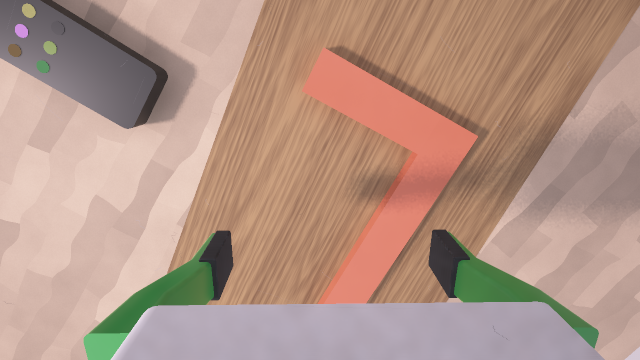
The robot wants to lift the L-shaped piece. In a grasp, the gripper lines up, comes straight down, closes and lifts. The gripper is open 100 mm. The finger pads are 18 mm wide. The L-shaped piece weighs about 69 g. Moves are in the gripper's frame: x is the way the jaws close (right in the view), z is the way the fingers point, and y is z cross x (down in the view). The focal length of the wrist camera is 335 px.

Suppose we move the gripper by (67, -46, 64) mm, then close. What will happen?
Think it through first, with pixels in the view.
Open fingertips: (353, 136) and (505, 136)
Their height above the table: 7 mm
Way in: clear.
The fingers overlap it by 4 mm from their tips.
Width at the pads: 64 mm
Once gripped, the pads press on it about 20° from head-on.
Weight: about 69 g
Center of mass: (383, 190), 45 mm horizontally from the middle of where it's gripped
The pads can hold that.
Answer: It's held firmly, and lifts cleanly.
